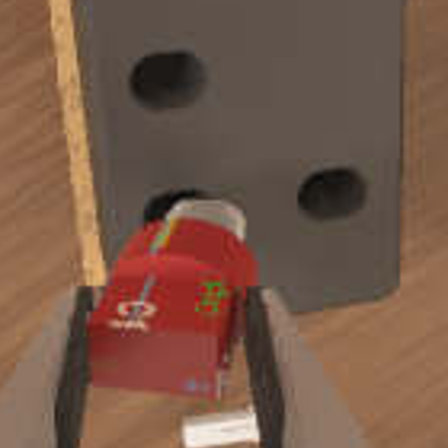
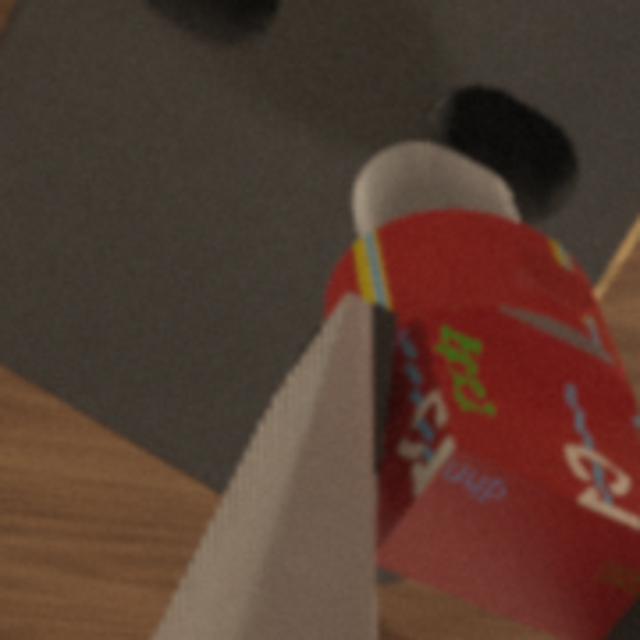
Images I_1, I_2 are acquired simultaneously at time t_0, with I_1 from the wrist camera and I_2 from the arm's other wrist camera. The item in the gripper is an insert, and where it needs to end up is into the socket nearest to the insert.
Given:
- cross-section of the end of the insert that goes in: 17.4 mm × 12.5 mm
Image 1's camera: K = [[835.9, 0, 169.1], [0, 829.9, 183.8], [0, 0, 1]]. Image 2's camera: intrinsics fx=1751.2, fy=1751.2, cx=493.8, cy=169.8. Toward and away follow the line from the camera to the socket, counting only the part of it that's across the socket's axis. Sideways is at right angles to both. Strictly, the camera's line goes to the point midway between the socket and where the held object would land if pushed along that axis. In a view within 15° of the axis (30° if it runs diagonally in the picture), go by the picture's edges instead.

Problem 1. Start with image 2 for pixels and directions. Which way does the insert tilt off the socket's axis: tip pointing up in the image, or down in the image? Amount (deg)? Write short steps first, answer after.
Tip at (433,202)
50 mm back along its center line: (513,505)
If it were straight, that would be at (303,394)
The difference has a component of 115.6 px down in the image
At about 11.77 px/mm, that's 115.6 / 11.77 = 9.8 mm
Its back end leans asin(9.8 / 50) = 11° that way, so its tip points up in the image
Answer: up, 11 deg

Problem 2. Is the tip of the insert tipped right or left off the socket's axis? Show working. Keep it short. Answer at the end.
Tip at (433,202)
50 mm back along its center line: (513,505)
If it were straight, that would be at (303,394)
The difference has a component of 198.9 px right
At about 12.63 px/mm, that's 198.9 / 12.63 = 15.7 mm
Its back end leans asin(15.7 / 50) = 18° that way, so its tip points left
Answer: left

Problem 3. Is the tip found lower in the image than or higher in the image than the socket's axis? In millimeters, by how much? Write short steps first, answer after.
Tip at (433,202), socket at (498,154)
Gap along the axis ≈ 14.5 mm
Pushed straight in, it lands at (459,164)
Its miss has a component of 11.7 px down in the image
Scale that way ≈ 8.65 px/mm
Offset = 11.7 / 8.65 = 1.4 mm
Answer: lower, 1.4 mm

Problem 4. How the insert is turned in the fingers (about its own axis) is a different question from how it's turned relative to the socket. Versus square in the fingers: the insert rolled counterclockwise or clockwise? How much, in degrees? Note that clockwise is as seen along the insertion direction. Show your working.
Across its tip, its midline runs from (402,246) to (464,157)
Square in the fingers, that would run from (402,246) to (464,158)
So it's rolled about 1° counterclockwise
Answer: counterclockwise, 1 deg
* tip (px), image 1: (206,224)
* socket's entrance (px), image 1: (180,217)
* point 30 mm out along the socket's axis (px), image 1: (209,271)
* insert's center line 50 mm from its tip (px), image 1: (160,342)
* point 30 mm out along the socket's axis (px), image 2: (447,239)
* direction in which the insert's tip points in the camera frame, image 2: [-0.16, -0.46, 0.87]
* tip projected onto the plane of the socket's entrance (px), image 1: (192,201)

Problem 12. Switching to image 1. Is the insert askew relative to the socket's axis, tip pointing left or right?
right

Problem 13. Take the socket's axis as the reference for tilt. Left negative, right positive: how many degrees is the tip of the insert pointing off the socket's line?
20°

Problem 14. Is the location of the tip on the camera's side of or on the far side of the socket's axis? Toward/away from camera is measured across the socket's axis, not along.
camera's side
